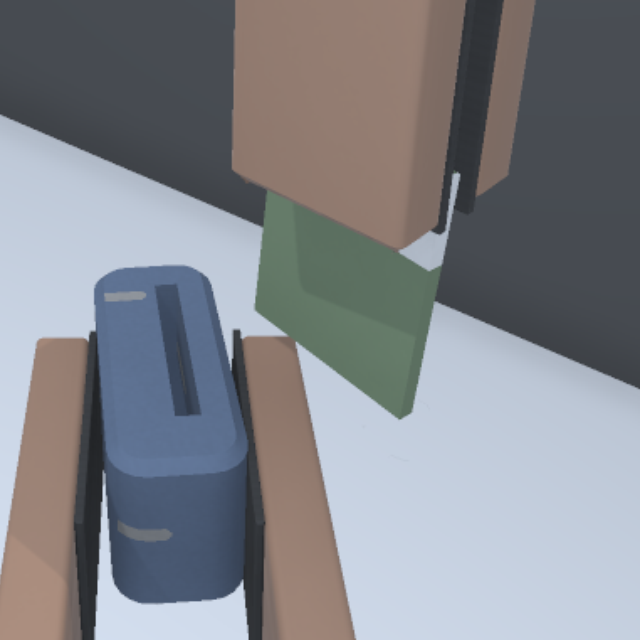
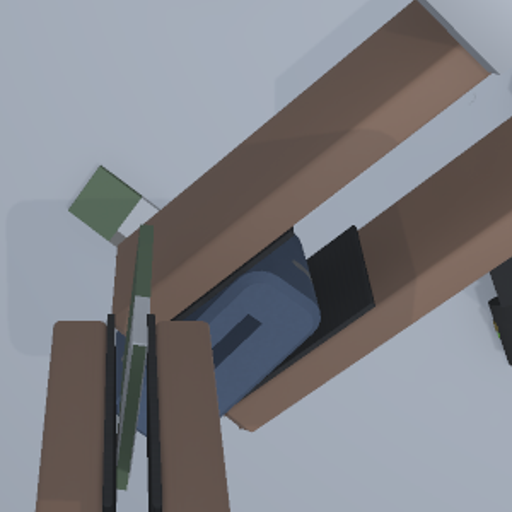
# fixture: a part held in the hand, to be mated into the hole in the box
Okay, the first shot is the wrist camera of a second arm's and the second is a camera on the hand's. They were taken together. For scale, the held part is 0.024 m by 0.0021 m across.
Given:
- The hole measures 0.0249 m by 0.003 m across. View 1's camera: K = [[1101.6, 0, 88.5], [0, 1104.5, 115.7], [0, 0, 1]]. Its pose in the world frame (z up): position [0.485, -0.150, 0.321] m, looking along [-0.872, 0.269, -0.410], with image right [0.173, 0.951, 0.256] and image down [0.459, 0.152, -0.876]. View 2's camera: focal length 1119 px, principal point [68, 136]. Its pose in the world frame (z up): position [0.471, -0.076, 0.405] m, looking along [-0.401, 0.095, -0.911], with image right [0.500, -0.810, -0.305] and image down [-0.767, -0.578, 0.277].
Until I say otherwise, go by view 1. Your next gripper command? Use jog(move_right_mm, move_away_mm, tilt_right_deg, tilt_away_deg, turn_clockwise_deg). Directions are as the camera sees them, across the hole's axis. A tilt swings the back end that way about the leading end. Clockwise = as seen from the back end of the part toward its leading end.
jog(-18.6, 1.5, -3, -1, 33)
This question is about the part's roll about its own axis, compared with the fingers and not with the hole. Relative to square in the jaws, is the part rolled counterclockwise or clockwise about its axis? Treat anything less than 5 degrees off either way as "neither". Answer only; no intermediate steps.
clockwise
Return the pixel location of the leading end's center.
[328, 359]
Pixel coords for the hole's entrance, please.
[176, 344]
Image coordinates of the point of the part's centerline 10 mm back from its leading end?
[338, 292]
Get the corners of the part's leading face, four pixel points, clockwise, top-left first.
[254, 311], [266, 305], [411, 413], [399, 421]
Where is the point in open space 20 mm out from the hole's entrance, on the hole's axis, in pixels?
[175, 210]
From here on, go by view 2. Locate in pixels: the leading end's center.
[138, 290]
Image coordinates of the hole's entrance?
[204, 367]
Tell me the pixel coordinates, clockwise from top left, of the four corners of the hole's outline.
[148, 409], [248, 313], [262, 323], [162, 418]
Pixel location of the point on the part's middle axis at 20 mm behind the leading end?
[133, 365]
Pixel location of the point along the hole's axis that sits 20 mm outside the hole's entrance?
[212, 452]
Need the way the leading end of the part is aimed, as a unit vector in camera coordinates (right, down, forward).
[0.09, -0.40, 0.91]
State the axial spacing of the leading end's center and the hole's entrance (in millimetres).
0.6
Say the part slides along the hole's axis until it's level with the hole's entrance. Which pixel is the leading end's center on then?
[138, 288]
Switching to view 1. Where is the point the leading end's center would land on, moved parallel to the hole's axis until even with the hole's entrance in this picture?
[327, 363]
